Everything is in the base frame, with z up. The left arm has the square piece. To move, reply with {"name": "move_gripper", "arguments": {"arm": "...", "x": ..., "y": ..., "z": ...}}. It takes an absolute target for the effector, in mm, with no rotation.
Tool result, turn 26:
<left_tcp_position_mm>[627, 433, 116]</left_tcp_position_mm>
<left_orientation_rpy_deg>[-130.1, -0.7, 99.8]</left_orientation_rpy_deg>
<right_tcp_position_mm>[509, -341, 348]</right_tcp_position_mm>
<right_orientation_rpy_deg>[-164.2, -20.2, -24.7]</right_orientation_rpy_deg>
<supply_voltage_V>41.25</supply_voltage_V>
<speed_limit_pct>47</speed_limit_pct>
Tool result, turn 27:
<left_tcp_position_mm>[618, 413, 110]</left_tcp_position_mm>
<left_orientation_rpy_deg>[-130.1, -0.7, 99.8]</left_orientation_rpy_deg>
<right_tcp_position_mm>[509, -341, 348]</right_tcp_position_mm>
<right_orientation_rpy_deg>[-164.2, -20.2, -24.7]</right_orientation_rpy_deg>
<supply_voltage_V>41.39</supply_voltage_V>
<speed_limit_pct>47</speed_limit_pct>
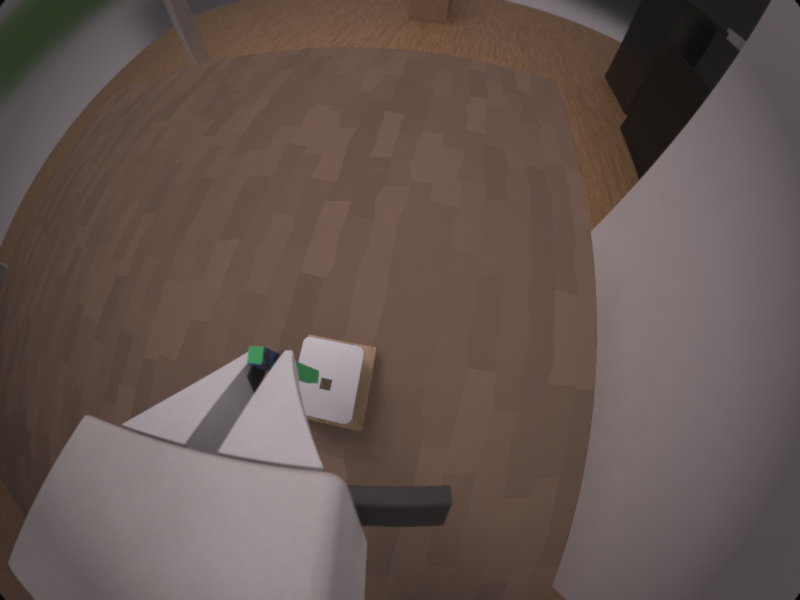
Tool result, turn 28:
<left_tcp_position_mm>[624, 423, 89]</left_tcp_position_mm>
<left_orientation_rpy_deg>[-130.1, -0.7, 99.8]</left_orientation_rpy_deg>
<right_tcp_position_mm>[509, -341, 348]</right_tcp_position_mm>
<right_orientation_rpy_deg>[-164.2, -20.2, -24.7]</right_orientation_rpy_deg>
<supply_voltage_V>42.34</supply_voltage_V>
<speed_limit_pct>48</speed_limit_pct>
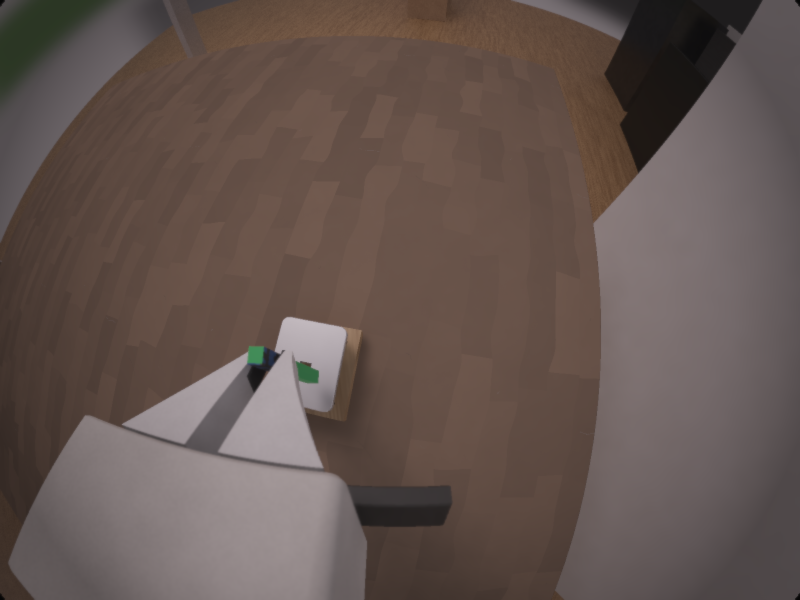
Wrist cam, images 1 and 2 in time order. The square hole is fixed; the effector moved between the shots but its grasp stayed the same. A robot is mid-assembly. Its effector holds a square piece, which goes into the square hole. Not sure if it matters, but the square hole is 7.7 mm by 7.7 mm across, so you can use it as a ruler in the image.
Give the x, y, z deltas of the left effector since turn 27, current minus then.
[6, 10, -21]
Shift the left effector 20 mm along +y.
{"name": "move_gripper", "arguments": {"arm": "left", "x": 624, "y": 443, "z": 89}}
